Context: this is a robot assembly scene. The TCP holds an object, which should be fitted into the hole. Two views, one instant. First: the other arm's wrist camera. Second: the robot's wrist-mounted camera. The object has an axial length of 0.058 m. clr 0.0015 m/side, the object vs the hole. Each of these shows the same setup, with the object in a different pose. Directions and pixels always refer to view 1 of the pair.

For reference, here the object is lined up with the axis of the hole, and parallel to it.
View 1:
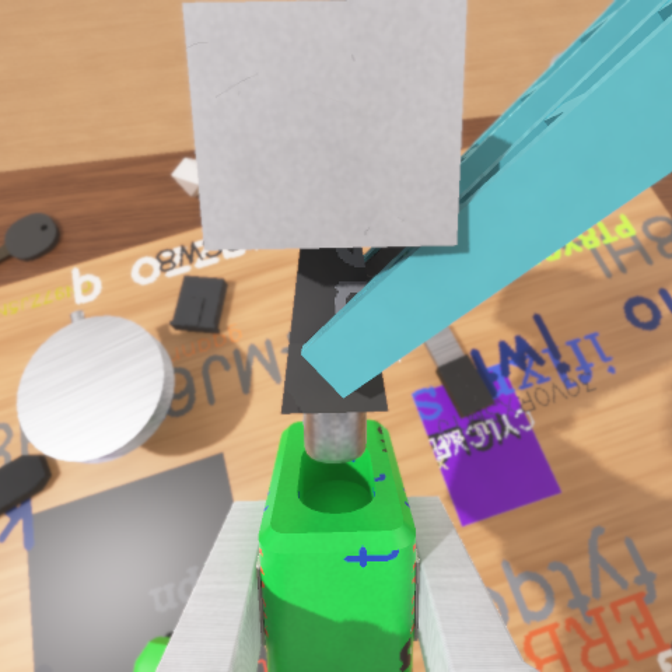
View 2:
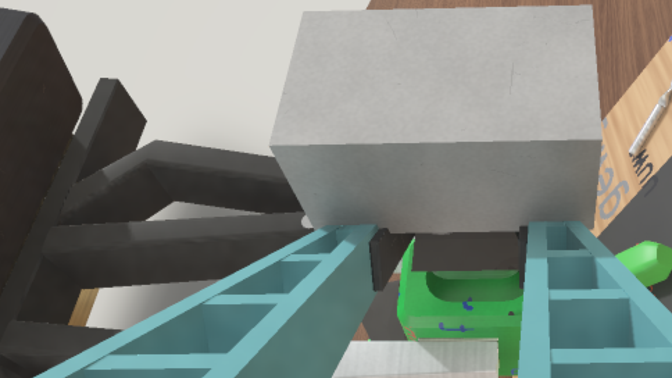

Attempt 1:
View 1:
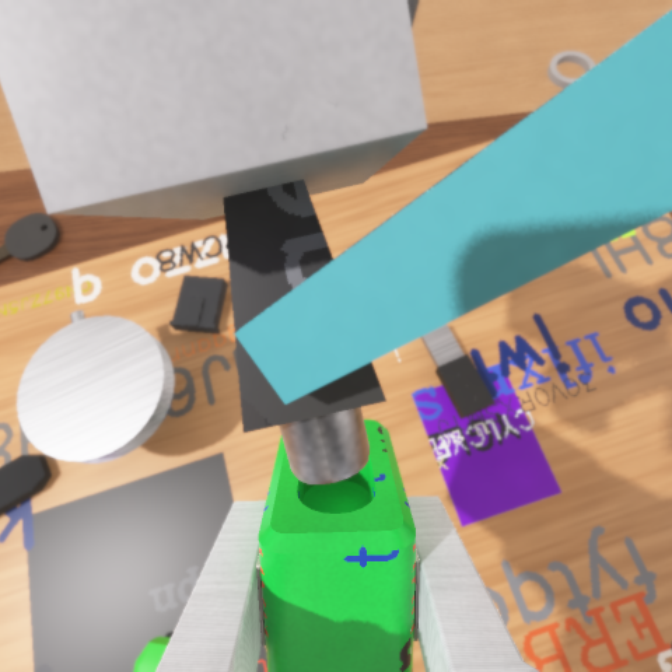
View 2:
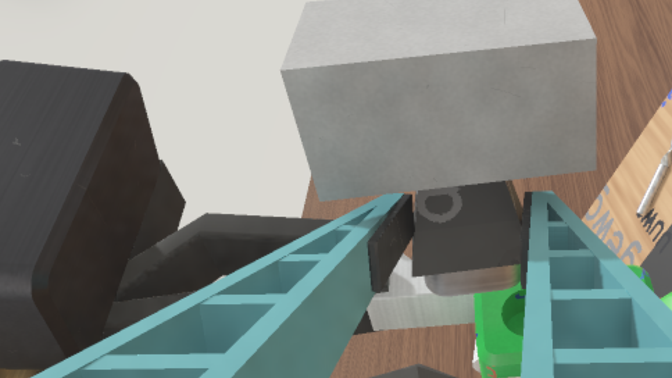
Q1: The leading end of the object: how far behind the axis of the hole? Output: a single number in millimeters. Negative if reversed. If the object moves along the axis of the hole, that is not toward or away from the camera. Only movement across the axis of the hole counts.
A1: -16.9
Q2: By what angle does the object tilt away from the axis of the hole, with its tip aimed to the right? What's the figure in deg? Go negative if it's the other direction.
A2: 11
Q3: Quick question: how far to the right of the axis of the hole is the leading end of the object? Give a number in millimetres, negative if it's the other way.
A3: -0.8
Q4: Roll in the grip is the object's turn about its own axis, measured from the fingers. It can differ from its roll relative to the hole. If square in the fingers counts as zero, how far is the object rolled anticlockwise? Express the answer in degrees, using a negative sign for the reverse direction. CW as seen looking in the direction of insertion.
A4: 7

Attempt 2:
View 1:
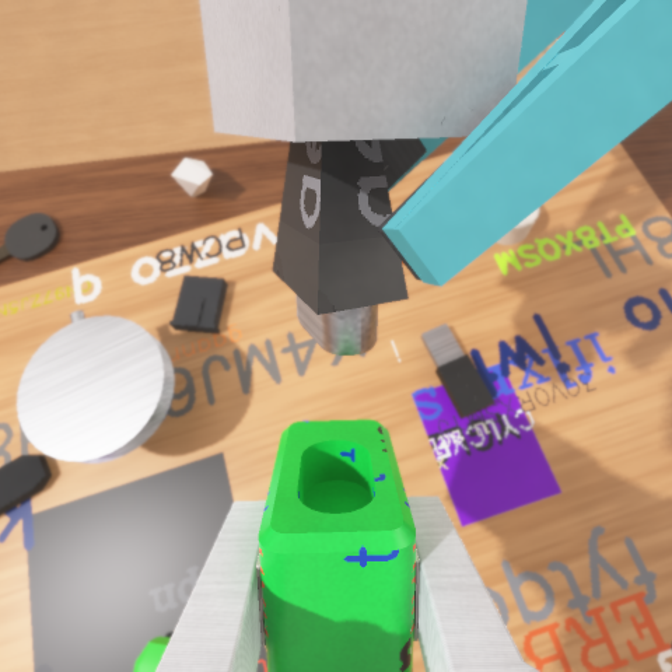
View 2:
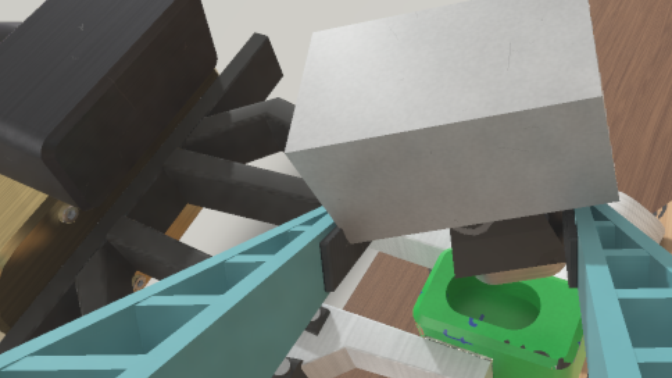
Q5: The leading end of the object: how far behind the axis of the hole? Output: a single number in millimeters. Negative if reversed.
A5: 8.5
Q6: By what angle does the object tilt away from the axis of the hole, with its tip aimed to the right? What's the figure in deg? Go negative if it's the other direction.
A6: 0
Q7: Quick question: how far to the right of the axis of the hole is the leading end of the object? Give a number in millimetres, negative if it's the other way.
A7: 0.4
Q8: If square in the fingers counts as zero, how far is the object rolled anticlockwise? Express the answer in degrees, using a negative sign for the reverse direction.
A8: 2

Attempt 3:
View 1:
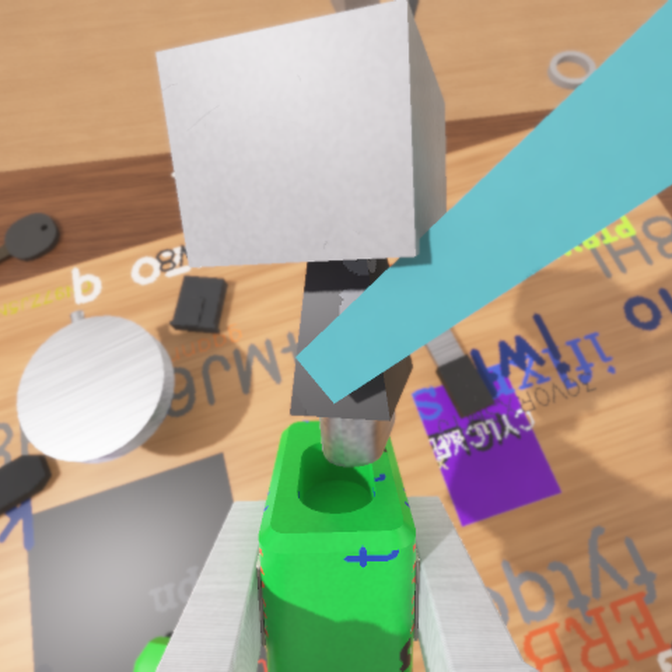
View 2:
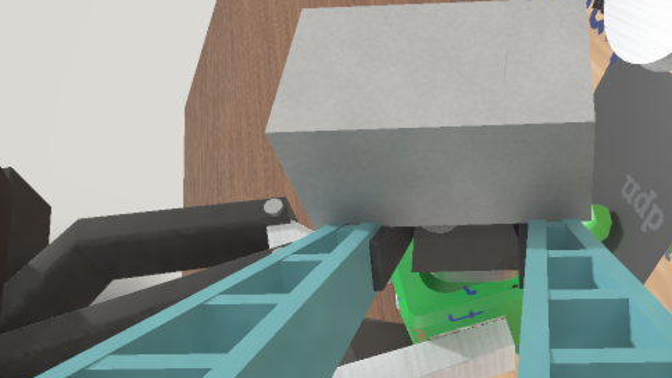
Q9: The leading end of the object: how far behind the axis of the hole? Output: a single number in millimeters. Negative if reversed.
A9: 0.8
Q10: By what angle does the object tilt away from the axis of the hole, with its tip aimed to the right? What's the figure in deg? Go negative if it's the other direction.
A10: 3
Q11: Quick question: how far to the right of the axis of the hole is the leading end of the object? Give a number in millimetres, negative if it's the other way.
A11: 4.7
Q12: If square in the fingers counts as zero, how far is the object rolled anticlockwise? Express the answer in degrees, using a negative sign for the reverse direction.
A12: 0

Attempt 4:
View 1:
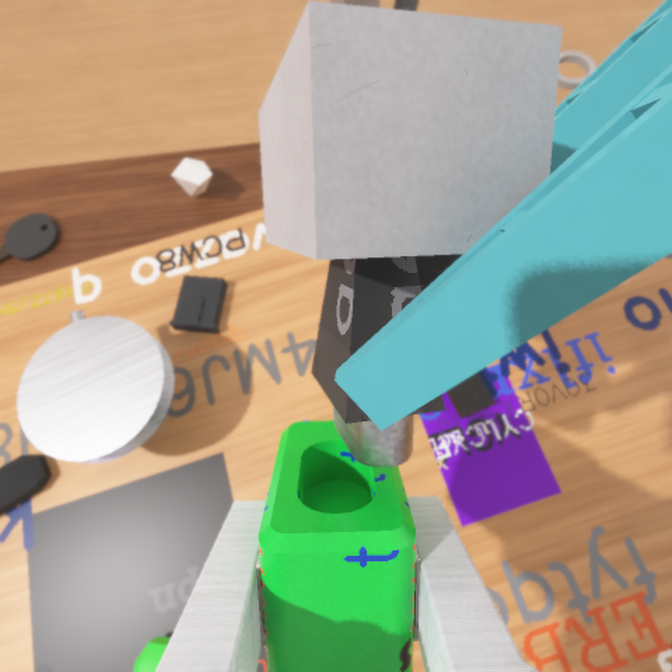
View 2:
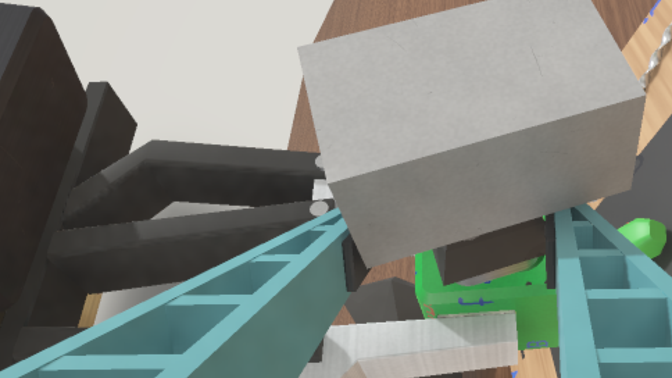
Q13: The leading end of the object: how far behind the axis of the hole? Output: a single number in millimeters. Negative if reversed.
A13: 0.3
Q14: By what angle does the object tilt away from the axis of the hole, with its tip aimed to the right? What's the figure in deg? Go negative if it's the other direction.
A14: 0
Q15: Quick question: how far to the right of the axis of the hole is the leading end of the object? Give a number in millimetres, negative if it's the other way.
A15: 6.2
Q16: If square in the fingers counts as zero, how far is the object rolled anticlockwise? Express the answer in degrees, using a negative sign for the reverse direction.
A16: 19
